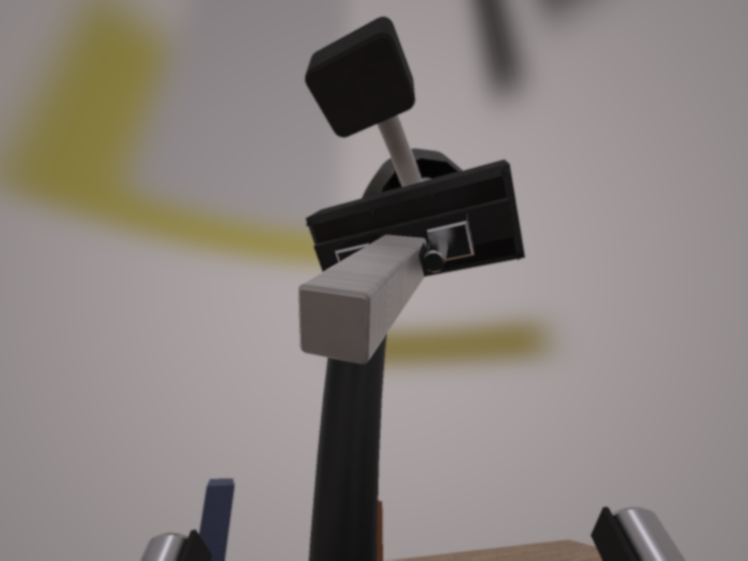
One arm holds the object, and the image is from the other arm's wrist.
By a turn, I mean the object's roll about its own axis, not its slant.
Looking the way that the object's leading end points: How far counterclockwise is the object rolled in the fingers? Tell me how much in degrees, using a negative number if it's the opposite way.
17
